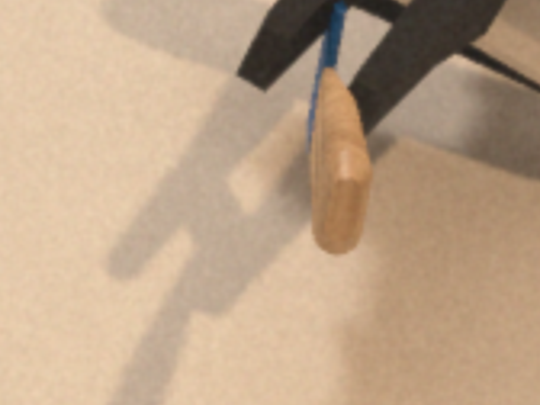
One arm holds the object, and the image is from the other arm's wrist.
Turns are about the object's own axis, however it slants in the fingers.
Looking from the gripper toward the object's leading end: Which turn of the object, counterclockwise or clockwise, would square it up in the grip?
counterclockwise
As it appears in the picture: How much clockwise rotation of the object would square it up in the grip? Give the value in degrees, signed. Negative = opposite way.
20
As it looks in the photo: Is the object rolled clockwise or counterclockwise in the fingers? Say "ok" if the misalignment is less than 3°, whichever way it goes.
counterclockwise
